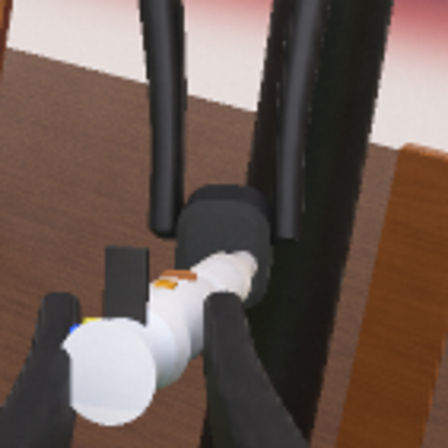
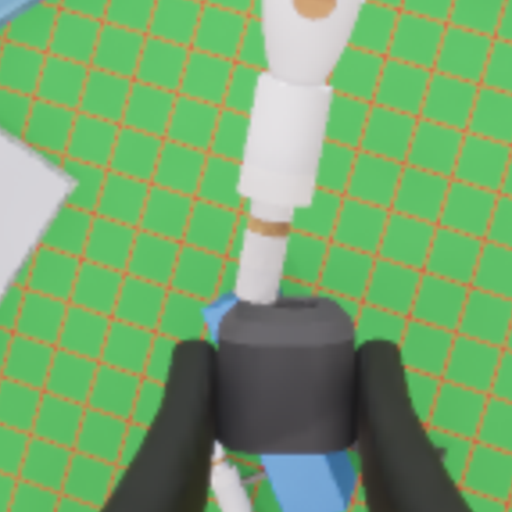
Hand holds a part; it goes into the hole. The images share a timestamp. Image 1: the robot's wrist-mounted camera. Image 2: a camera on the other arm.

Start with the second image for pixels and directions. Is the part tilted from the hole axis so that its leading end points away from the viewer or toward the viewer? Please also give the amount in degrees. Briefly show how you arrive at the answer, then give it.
If it were straight, the part would be seen about 78° from end-on
It's seen about 73° from end-on
Its rear end leans 78 - 73 = 5° toward the viewer, so its leading end points away from the viewer
Answer: 5° away
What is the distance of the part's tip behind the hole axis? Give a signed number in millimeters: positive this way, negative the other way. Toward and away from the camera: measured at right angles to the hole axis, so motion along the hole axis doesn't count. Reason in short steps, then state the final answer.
The second image: leading end at (255, 296), hole at (295, 303)
The first image: leading end at (242, 265), hole at (214, 273)
Let g be the gap along the axis, d the offset away from the second image's camera, and s the offset to the right in the second image
s ≈ -5.3 mm
In the second image it looks 0.9 mm out along the axis: 0.98 g + 0.21 d = 0.9
In the first image it looks -2.9 mm out along the axis: 0.3 g + 0.92 d + 0.24 s = -2.9
Solving: g = 1.4 mm, d = -2.2 mm
Answer: -2.2
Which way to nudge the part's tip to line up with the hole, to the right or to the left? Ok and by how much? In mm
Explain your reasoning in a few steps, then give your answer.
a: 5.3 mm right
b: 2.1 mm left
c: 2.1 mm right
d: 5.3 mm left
Leading end at (255, 296), hole at (295, 303)
Gap along the axis ≈ 1.4 mm
Pushed straight in, it lands at (255, 307)
Its miss has a component of 39.7 px to the left
Scale that way ≈ 7.51 px/mm
Offset = 39.7 / 7.51 = 5.3 mm
Answer: a
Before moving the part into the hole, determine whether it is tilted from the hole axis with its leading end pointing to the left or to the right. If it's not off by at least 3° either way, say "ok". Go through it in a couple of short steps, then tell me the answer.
Leading end at (255, 296)
30 mm back along its center line: (297, 75)
If it were straight, that would be at (255, 69)
The difference has a component of 42.3 px to the right
At about 7.68 px/mm, that's 42.3 / 7.68 = 5.5 mm
Its rear end leans asin(5.5 / 30) = 11° that way, so its leading end points to the left
Answer: Left
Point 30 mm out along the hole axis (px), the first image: (199, 327)
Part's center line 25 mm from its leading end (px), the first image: (206, 294)
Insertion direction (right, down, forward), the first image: [0.15, -0.09, 0.98]
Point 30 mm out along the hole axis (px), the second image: (295, 80)
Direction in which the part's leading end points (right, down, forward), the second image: [-0.18, 0.97, 0.13]
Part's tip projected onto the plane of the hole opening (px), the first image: (243, 263)
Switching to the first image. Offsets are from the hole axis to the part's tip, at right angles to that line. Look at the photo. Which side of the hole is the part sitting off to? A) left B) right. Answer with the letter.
B
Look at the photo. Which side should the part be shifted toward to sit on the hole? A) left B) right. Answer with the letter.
A
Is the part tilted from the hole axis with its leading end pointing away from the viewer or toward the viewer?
Away
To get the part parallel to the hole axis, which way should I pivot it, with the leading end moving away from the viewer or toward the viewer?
Toward
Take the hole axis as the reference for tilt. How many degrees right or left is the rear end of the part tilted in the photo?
11° left.
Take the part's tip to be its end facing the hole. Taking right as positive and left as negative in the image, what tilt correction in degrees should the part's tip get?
-11°
